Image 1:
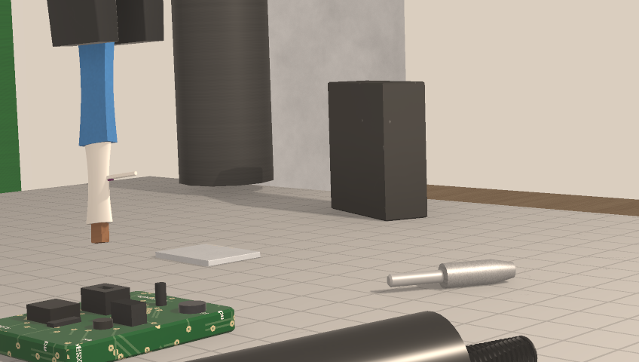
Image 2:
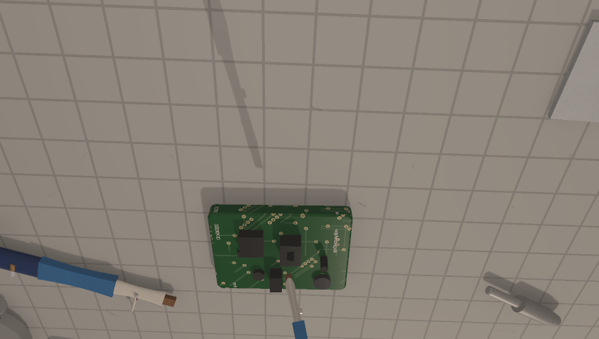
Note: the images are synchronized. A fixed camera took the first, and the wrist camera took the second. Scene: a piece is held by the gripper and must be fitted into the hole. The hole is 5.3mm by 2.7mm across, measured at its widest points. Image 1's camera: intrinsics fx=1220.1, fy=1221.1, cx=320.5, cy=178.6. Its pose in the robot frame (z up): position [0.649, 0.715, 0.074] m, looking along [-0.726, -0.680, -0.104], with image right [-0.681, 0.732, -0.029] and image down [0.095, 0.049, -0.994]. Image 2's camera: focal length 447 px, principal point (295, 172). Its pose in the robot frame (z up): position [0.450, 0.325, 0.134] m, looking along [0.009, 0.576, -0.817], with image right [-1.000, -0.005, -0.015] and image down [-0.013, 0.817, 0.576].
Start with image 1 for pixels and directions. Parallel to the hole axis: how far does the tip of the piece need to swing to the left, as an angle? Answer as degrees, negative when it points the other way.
-2

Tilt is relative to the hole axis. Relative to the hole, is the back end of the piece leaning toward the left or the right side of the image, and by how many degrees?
Toward the right side, 2 degrees

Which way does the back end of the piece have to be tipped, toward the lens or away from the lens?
Toward the lens

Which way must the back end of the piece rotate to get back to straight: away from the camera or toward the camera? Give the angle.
Toward the camera, 13°

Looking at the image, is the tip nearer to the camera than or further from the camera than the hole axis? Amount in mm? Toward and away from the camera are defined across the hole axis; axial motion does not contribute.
0.7 mm further

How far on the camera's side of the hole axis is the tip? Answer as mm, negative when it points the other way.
-0.7
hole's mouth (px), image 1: (105, 287)
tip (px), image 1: (99, 242)
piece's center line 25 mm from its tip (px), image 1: (98, 150)
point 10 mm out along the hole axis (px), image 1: (103, 250)
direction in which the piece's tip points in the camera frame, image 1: [0.04, 0.99, -0.13]
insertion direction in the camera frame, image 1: [0.03, 0.99, 0.10]
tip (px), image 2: (288, 278)
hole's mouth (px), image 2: (290, 256)
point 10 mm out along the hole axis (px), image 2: (289, 276)
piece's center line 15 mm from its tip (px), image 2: (294, 307)
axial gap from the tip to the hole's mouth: 12.1 mm
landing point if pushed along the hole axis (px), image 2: (289, 254)
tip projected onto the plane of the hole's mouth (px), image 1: (101, 287)

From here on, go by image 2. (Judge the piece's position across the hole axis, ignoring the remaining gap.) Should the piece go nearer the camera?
No

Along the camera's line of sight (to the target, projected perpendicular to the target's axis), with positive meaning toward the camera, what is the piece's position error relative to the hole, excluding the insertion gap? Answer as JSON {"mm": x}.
{"mm": 1.1}

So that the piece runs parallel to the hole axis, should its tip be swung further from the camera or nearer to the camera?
nearer

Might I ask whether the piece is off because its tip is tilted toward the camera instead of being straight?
No
